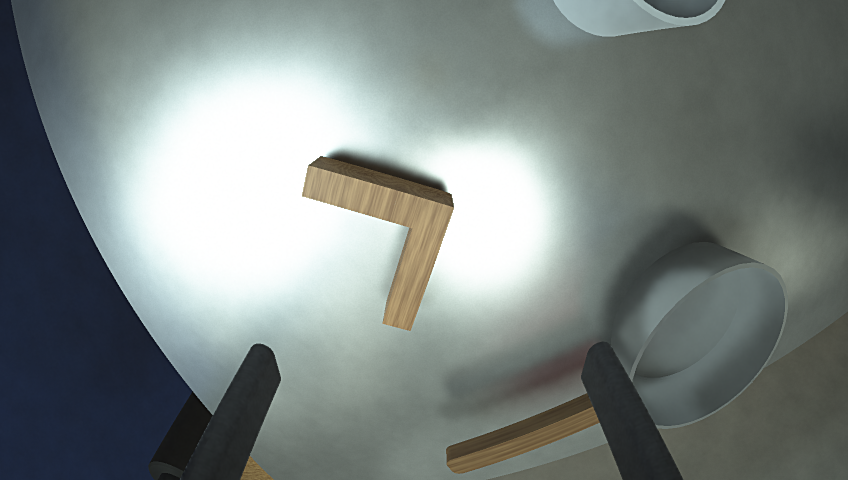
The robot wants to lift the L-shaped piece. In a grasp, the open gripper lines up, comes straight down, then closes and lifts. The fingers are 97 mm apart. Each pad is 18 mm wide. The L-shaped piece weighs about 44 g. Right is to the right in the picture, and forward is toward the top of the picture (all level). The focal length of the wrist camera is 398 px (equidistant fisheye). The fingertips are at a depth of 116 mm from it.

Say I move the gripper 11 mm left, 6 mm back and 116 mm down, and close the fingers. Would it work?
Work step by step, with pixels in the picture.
Open fingertips: [328, 239] and [496, 238]
Their height above the table: 21 mm
Way in: clear.
The fingers overlap it by 5 mm from their tips.
Width at the pads: 21 mm
Once gripped, the pads press on it about 5° from head-on.
Weight: about 44 g
Center of mass: [394, 230], 18 mm horizontally from the middle of where it's gripped
The pads can hold that.
Answer: Yes.

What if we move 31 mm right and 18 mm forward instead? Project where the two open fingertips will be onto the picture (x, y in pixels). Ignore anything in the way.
[369, 321] and [678, 309]

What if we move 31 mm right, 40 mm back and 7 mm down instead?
[384, 434] and [624, 419]

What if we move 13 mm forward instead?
[270, 332] and [591, 330]
